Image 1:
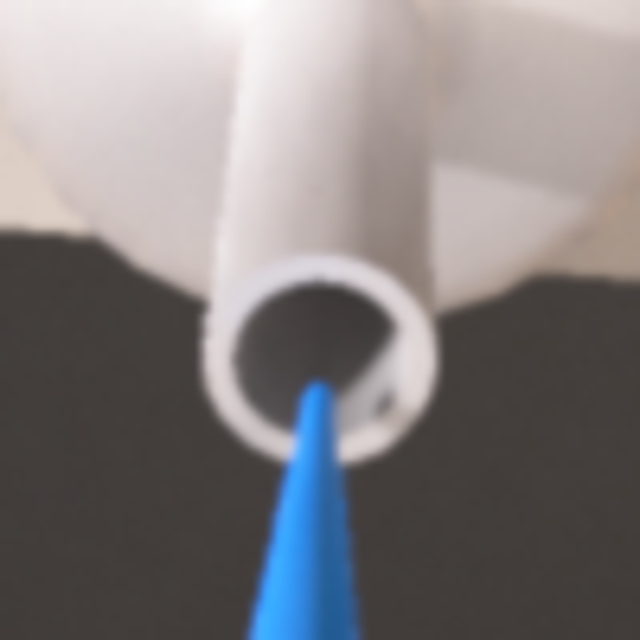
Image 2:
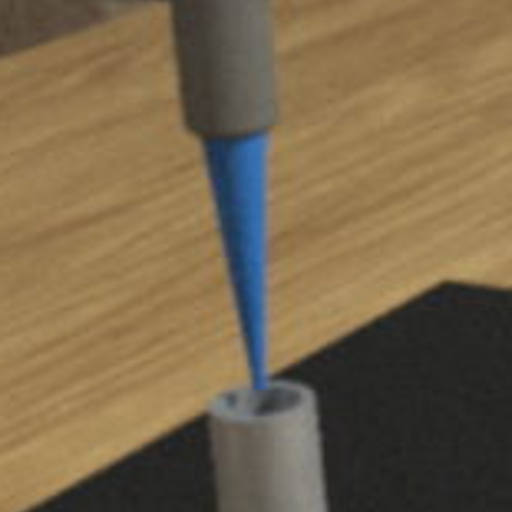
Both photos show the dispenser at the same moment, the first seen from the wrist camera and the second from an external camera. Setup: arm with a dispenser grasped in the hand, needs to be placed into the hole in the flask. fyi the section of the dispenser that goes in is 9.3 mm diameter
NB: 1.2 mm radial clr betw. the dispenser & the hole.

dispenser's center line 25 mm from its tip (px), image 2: (242, 221)
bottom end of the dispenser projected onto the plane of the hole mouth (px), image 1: (320, 386)
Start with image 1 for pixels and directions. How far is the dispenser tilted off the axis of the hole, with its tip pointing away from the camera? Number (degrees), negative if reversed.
0
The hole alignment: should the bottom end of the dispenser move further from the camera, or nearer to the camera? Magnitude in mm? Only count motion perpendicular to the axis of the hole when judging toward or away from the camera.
nearer, 1.9 mm
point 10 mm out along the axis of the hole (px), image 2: (254, 334)
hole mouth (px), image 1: (319, 360)
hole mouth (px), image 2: (261, 400)
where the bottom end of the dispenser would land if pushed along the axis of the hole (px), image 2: (260, 396)
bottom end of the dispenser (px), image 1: (319, 397)
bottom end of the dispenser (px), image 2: (259, 388)
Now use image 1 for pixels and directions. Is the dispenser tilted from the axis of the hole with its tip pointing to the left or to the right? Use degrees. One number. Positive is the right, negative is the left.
0
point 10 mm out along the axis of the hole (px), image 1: (313, 463)
